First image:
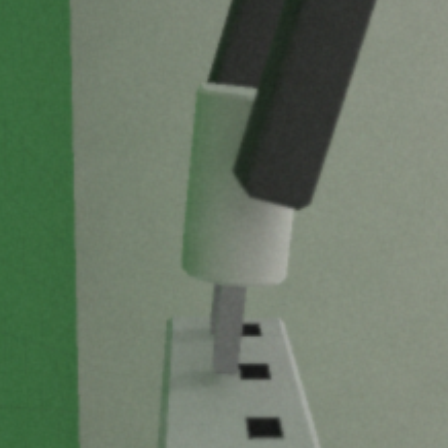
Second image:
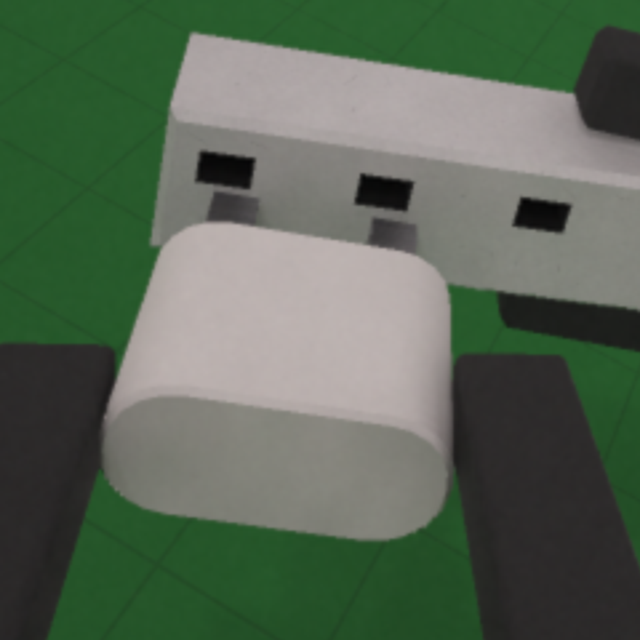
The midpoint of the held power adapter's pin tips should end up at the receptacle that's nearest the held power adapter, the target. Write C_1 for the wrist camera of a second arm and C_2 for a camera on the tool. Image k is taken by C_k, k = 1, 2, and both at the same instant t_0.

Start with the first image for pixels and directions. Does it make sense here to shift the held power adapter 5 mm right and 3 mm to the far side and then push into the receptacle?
Not yet. Swing the held power adapter's rear end 3 degrees left and 3 degrees to the near side, pivoting on its tip. Then make that move, and push it straight in.

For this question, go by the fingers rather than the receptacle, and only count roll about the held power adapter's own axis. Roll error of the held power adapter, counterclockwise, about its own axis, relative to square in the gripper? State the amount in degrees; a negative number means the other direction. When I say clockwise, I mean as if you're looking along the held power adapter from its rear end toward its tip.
-6
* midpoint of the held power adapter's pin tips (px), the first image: [222, 348]
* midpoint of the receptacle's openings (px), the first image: [250, 349]
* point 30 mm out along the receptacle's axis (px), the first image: [259, 188]
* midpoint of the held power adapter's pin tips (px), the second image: [314, 217]
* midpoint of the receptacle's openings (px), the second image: [305, 181]
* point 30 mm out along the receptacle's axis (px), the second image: [290, 334]
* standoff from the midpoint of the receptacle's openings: 1 mm
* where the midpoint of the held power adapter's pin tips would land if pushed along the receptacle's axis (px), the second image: [314, 214]
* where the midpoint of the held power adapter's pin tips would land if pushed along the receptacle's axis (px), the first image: [222, 353]

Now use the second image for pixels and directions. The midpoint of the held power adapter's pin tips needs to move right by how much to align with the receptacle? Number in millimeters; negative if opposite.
-2
